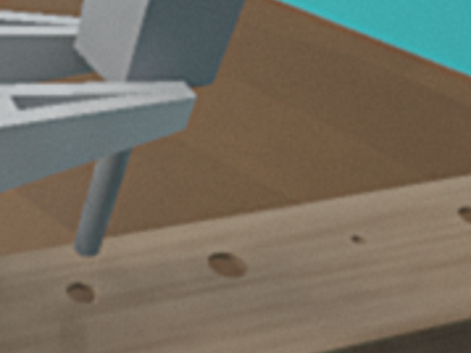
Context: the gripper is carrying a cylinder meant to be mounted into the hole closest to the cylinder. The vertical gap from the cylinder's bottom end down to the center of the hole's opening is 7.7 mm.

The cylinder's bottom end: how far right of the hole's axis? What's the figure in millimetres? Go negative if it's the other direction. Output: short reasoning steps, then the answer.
Tip at [85, 250], hole at [82, 292]
Gap along the axis ≈ 7.7 mm
Pushed straight in, it lands at [75, 284]
Its miss has a component of 9.0 px left
Scale that way ≈ 5.58 px/mm
Offset = 9.0 / 5.58 = 1.6 mm
So: -1.6
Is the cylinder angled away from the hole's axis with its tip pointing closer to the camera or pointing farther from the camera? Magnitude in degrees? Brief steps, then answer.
If it were straight, the cylinder would be seen about 54° from end-on
It's seen about 54° from end-on
Its upper end leans 54 - 54 = 0°
So: 0°
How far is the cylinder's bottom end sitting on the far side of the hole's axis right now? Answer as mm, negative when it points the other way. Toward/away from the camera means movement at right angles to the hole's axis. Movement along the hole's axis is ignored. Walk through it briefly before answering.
Tip at [85, 250], hole at [82, 292]
Gap along the axis ≈ 7.7 mm
Pushed straight in, it lands at [75, 284]
Its miss has a component of 5.7 px farther from the camera
Scale that way ≈ 3.56 px/mm
Offset = 5.7 / 3.56 = 1.6 mm
So: 1.6
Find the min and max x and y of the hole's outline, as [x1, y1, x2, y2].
[67, 282, 97, 302]
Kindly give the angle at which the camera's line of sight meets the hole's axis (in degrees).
51°
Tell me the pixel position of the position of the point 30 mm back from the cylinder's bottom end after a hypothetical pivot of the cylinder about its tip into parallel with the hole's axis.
[137, 77]
